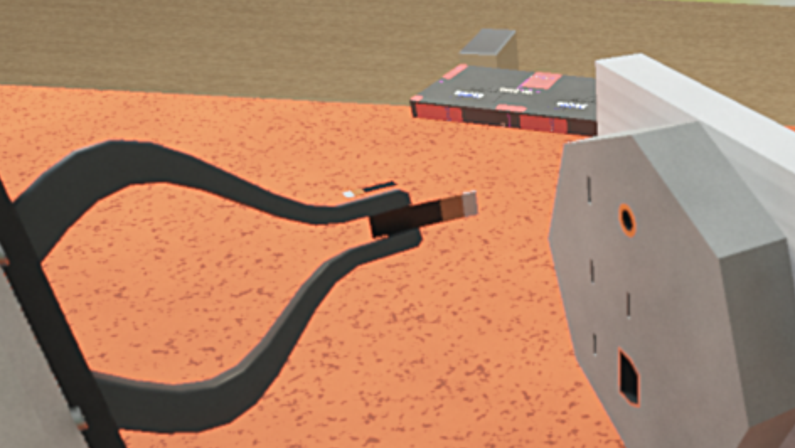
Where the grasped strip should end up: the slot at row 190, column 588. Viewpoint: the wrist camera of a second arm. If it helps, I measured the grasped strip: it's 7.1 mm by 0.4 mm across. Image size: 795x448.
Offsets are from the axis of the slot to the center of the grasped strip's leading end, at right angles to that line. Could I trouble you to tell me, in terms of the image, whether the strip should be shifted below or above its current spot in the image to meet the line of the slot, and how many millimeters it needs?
Below, 3.6 mm
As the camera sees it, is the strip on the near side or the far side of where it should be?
the far side
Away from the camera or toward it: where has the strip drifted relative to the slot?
Away from it
